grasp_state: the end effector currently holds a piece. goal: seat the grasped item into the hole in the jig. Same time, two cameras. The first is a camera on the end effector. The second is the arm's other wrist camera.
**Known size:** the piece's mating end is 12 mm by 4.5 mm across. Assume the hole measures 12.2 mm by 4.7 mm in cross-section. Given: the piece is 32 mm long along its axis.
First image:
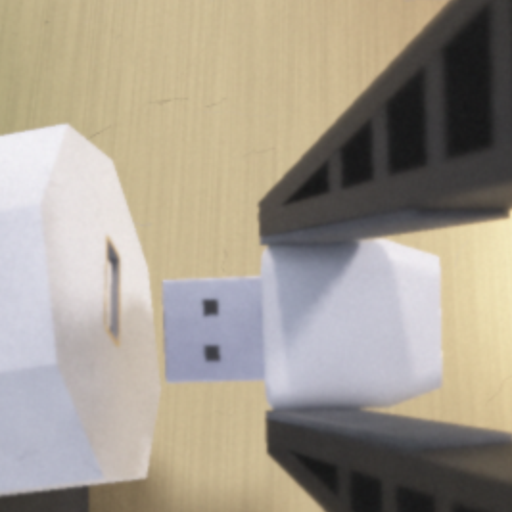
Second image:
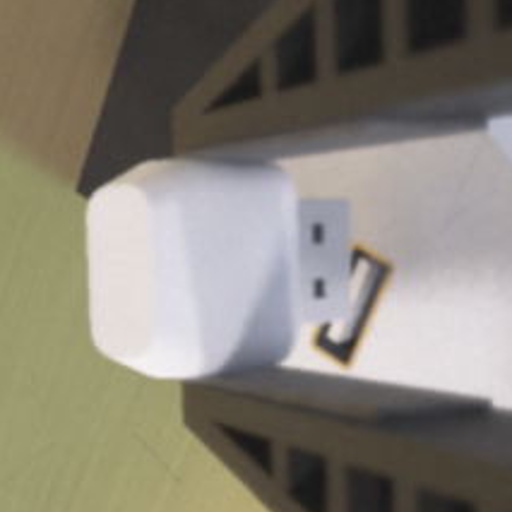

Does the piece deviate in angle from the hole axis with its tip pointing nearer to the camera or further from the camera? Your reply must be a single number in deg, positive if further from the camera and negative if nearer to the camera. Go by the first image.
-1
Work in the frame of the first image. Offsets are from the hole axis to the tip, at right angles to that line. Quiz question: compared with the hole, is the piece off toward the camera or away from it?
Toward it
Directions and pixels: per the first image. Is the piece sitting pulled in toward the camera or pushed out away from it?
Pulled in toward the camera, 3 mm.
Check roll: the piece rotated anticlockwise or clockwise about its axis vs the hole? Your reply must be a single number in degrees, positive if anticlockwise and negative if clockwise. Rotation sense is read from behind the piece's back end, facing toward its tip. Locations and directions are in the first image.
31
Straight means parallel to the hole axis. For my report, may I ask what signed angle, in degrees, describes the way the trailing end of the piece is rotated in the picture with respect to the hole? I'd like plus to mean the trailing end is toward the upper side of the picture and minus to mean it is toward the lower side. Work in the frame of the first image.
-6°
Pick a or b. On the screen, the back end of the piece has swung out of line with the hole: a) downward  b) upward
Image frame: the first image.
a
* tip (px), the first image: (167, 331)
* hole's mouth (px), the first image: (112, 290)
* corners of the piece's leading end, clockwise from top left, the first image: (161, 280), (169, 280), (173, 381), (165, 383)
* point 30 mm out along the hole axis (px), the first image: (359, 252)
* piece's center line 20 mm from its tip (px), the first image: (337, 325)
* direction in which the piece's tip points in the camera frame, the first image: [-0.98, 0.02, 0.19]
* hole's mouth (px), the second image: (351, 306)
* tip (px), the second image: (332, 259)
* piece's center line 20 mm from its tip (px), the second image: (206, 267)
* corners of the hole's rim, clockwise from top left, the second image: (354, 244), (390, 267), (347, 366), (313, 343)
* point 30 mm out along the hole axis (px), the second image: (172, 360)
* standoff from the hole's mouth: 7 mm
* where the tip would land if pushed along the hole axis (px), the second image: (368, 250)
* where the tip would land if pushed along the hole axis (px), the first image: (113, 339)
